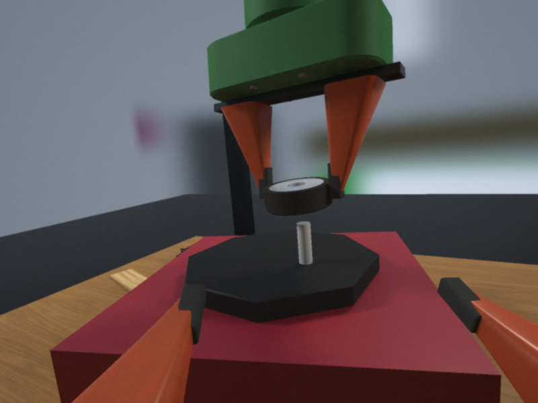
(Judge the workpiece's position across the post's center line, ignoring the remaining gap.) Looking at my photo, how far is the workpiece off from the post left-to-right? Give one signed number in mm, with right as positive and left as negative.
-2.1 mm
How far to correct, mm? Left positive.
-2.1 mm
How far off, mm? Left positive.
2.1 mm
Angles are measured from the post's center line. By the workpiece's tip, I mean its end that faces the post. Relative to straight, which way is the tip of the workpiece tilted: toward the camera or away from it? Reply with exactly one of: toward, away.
away
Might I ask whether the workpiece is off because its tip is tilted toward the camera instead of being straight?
No
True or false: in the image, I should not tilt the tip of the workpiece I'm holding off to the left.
False
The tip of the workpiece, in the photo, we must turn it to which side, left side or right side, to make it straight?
left
